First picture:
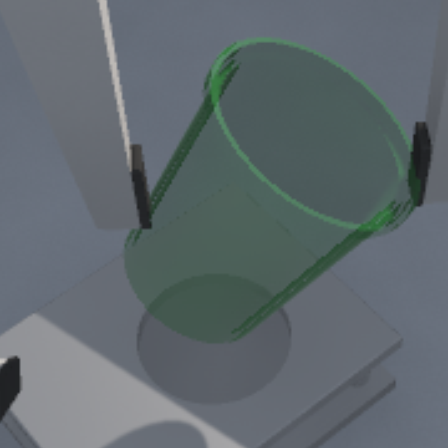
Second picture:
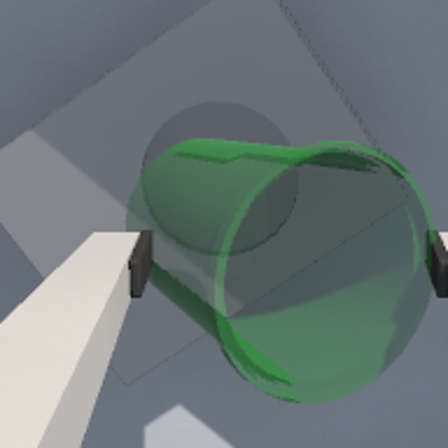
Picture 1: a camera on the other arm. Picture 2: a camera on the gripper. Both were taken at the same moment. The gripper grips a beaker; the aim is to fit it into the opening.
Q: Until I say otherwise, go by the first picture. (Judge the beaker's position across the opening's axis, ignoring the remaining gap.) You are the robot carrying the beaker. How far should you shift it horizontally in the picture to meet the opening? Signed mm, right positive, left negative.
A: +2.0 mm

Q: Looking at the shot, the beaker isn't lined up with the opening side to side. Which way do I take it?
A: Right

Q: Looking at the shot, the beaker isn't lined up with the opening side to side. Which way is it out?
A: Left

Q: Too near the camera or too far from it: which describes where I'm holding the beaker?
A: Too near the camera.

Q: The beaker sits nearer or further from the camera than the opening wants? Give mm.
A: Nearer, 1.6 mm.

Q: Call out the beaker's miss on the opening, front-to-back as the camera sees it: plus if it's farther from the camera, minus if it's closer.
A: -1.6 mm

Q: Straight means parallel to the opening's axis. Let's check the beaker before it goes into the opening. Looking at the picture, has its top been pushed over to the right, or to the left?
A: Right
